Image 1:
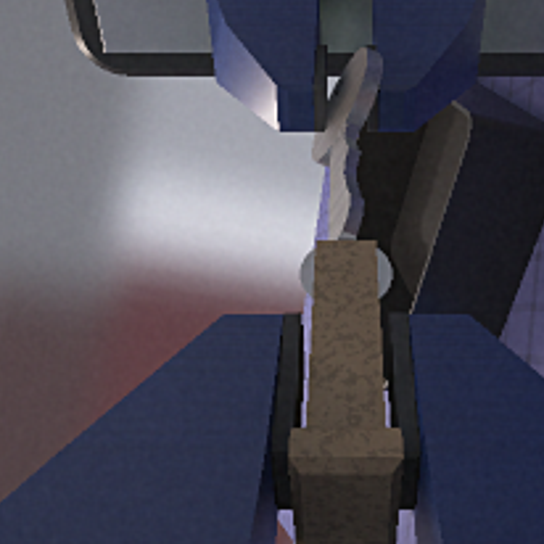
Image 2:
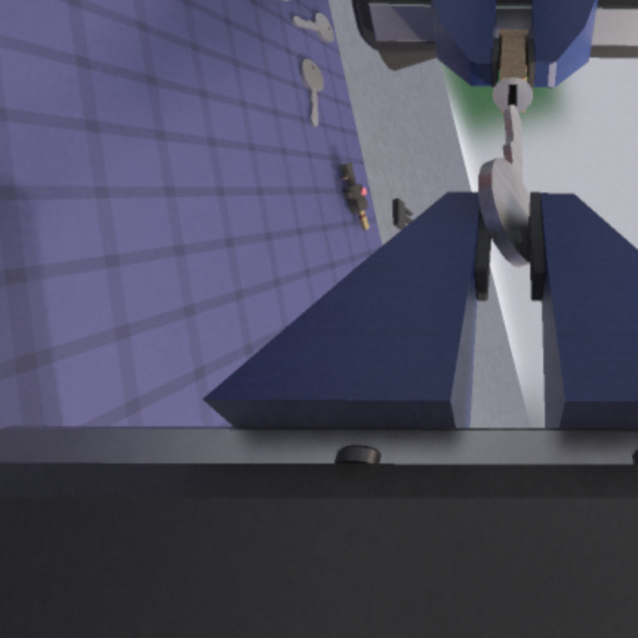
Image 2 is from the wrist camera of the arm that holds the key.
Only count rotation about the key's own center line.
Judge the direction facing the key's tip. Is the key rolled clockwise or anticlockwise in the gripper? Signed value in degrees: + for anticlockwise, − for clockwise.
-28
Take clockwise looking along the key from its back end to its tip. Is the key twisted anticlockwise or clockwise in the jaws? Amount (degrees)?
anticlockwise, 28°
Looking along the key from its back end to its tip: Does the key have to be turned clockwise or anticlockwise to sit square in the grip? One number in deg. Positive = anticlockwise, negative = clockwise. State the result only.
-28
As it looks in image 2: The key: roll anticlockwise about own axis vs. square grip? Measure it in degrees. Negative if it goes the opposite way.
28
